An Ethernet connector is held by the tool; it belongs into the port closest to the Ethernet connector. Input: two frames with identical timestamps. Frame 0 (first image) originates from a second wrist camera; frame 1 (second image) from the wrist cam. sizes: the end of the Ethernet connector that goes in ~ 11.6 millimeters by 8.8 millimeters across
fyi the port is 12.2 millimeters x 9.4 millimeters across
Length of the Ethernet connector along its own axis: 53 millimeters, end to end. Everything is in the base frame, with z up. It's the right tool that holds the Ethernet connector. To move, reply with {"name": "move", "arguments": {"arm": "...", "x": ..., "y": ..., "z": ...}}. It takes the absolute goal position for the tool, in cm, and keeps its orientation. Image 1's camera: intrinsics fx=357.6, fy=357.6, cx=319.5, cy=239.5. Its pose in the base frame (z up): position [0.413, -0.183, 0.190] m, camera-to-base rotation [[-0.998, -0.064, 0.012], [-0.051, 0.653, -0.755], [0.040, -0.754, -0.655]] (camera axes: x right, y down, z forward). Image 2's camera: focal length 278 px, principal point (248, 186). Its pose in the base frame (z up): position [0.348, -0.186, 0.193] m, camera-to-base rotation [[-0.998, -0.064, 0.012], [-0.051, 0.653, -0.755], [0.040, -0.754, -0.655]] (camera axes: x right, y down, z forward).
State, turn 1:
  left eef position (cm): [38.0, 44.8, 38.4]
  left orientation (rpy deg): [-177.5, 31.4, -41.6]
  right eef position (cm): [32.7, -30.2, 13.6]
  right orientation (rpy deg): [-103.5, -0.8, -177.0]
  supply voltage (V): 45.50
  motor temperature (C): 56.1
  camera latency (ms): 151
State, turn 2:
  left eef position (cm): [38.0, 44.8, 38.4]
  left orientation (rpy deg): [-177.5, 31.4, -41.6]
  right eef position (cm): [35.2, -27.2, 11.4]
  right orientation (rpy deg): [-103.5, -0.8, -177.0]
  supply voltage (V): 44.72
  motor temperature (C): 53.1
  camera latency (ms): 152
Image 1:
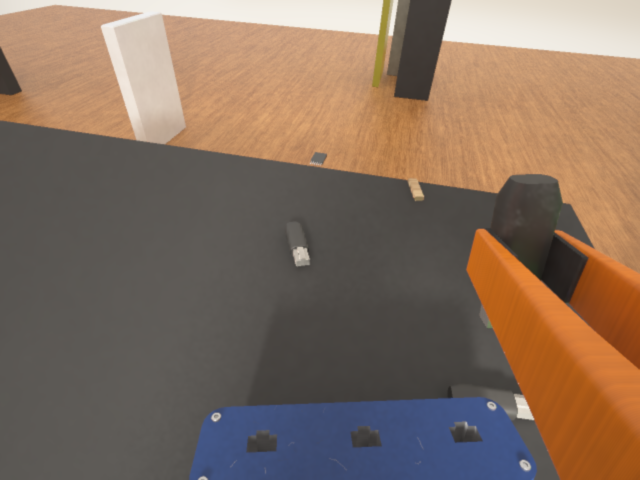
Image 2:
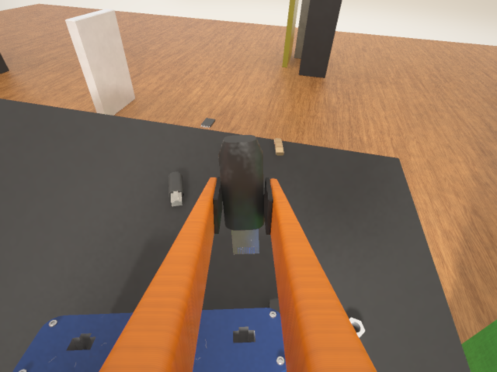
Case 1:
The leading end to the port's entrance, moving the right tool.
{"name": "move", "arguments": {"arm": "right", "x": 35.0, "y": -25.6, "z": 5.6}}
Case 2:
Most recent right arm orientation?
[-103.5, -0.8, -177.0]
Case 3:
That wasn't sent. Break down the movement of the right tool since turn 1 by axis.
[2.5, 3.0, -2.2]
